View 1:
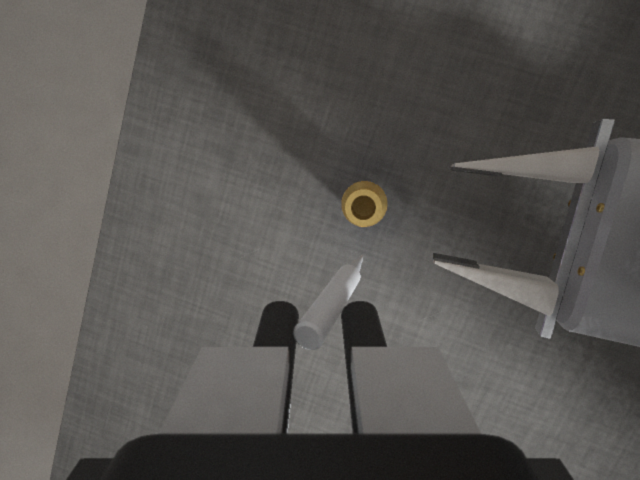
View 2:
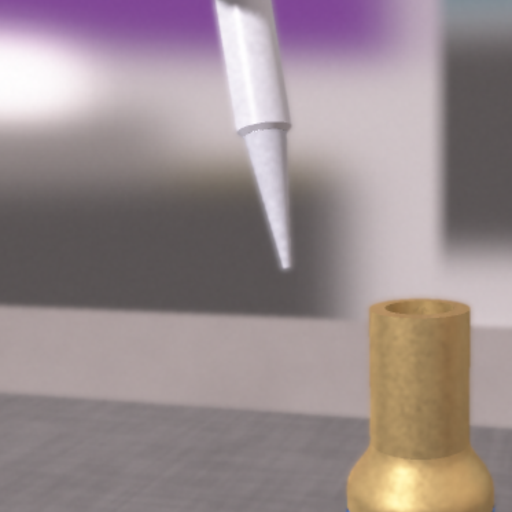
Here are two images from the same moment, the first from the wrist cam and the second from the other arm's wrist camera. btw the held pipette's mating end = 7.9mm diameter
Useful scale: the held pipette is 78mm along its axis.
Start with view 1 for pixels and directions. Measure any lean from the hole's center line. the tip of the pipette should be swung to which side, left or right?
left
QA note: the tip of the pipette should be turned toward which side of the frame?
Left
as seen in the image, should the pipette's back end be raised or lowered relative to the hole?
it should be raised.
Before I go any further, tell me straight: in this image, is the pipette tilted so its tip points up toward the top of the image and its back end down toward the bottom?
Yes
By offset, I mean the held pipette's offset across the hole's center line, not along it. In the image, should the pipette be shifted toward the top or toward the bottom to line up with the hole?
Toward the top
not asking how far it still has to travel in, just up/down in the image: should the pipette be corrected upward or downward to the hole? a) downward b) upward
b
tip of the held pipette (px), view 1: [361, 256]
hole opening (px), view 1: [363, 207]
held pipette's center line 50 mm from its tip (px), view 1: [333, 299]
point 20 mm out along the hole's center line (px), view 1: [362, 210]
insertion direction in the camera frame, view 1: [0.14, -0.16, 0.98]
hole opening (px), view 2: [419, 307]
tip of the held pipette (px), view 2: [287, 268]
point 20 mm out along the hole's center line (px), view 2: [419, 200]
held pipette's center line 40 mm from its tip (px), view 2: [252, 55]
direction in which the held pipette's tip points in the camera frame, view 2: [0.17, 0.98, -0.04]
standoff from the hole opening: 0.8 cm
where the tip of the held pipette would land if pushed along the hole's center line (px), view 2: [288, 311]
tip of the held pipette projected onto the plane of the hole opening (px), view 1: [362, 253]
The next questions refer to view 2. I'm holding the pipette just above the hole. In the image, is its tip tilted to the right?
Yes
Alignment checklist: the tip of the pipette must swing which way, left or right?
left
